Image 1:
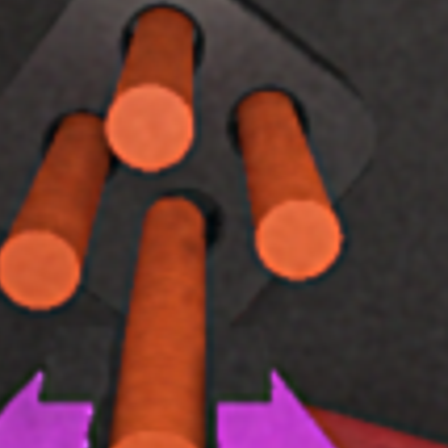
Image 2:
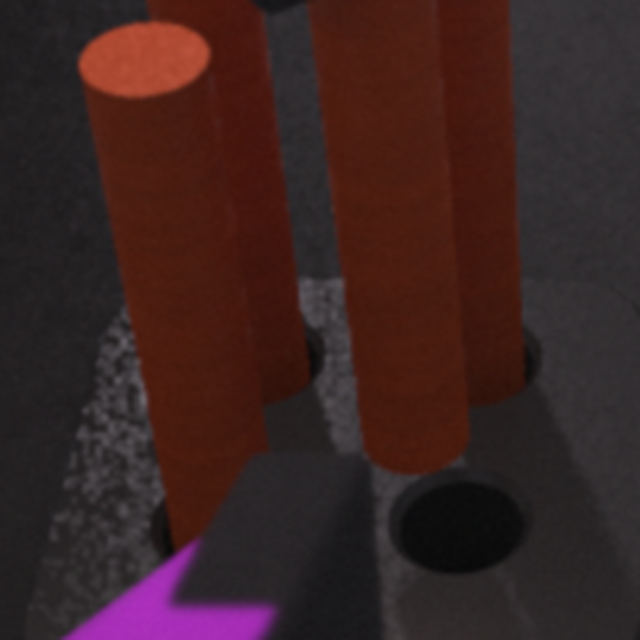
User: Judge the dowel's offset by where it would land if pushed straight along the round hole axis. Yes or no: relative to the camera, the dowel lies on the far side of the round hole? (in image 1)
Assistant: No
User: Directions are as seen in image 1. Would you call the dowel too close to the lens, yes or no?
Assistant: Yes
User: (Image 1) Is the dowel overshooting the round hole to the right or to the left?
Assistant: left
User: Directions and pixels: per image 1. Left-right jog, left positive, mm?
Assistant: -2.2 mm
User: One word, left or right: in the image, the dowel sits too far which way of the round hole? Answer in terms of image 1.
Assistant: left
